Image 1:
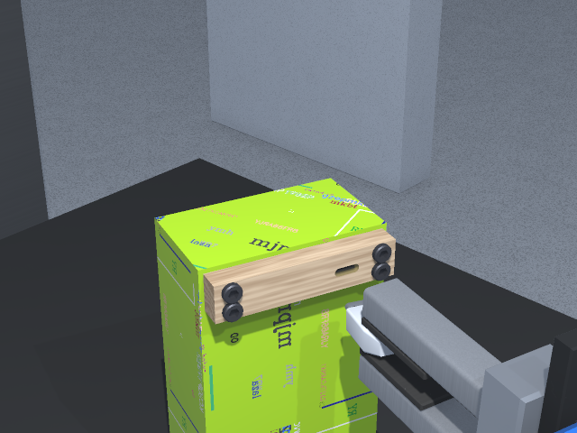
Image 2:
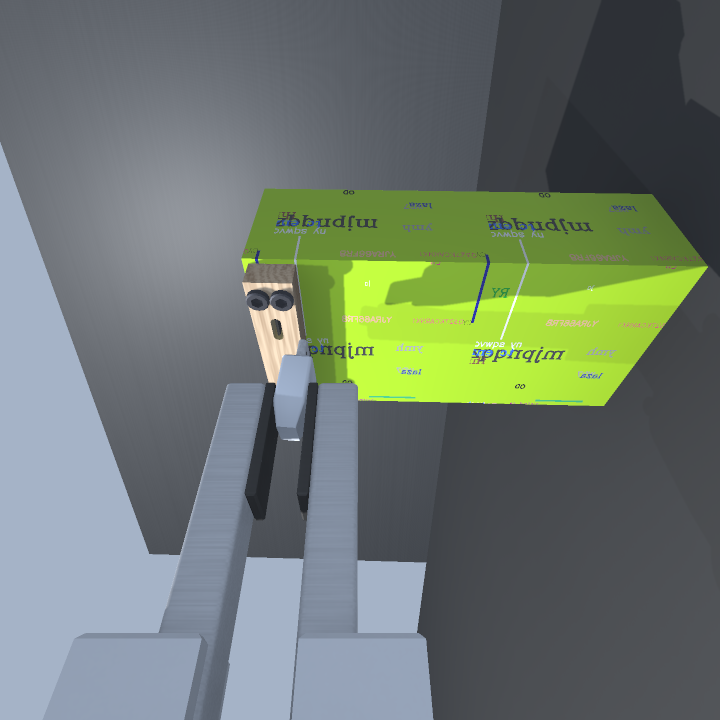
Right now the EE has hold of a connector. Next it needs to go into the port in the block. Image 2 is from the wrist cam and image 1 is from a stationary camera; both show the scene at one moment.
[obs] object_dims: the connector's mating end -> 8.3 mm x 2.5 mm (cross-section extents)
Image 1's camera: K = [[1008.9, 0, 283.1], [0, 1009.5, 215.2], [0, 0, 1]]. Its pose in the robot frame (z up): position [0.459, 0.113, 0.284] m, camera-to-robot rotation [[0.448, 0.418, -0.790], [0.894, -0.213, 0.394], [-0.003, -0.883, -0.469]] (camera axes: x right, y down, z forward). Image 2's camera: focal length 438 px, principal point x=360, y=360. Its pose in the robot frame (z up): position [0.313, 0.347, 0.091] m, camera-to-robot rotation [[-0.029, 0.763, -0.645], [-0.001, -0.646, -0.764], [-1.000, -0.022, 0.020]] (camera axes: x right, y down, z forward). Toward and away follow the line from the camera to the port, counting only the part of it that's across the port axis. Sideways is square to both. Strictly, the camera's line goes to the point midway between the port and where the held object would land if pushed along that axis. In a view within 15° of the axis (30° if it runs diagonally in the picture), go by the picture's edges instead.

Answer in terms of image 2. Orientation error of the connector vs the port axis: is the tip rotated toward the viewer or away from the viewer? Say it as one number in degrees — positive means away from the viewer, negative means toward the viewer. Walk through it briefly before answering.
Tip at x=304, y=347
20 mm back along its center line: x=292, y=409
If it were straight, that would be at x=295, y=405
The difference has a component of 5.7 px away from the viewer
At about 2.14 px/mm, that's 5.7 / 2.14 = 2.7 mm
Its back end leans asin(2.7 / 20) = 8° that way, so its tip points toward the viewer
=> -8

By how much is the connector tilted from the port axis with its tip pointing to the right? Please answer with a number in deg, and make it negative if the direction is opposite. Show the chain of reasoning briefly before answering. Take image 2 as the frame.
Tip at x=304, y=347
20 mm back along its center line: x=292, y=409
If it were straight, that would be at x=295, y=405
The difference has a component of 2.0 px to the left
At about 3.88 px/mm, that's 2.0 / 3.88 = 0.5 mm
Its back end leans asin(0.5 / 20) = 1° that way, so its tip points to the right
=> 1
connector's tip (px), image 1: x=356, y=304
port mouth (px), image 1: x=347, y=270
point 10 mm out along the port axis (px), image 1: x=363, y=285
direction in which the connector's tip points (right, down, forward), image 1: [-0.33, -0.39, 0.86]
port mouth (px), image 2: x=277, y=329
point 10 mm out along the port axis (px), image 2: x=271, y=355
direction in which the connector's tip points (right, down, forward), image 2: [0.08, -0.83, 0.54]
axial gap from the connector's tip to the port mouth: 6.7 mm
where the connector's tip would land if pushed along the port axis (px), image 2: x=307, y=330
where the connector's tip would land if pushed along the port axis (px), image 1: x=346, y=294
